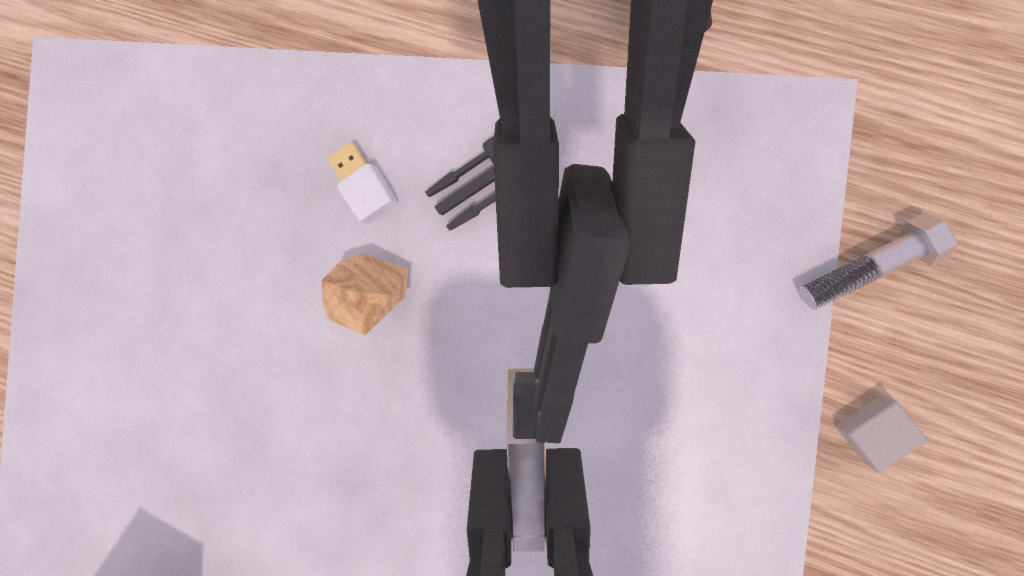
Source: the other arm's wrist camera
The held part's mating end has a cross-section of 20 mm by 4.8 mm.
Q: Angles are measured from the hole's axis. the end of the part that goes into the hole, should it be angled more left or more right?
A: right
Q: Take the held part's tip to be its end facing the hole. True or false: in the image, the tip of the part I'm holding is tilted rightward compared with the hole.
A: False
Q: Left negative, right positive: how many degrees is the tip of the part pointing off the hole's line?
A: -9°
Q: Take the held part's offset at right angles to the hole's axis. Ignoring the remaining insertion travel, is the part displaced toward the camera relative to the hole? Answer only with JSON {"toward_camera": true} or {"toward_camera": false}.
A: {"toward_camera": true}
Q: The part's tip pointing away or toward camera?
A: away
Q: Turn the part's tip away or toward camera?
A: toward
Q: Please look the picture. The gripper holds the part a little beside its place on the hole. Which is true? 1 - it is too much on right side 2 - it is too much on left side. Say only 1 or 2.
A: 1
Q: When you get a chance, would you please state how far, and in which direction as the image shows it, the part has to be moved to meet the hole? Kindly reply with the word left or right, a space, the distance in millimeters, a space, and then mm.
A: left 4.3 mm
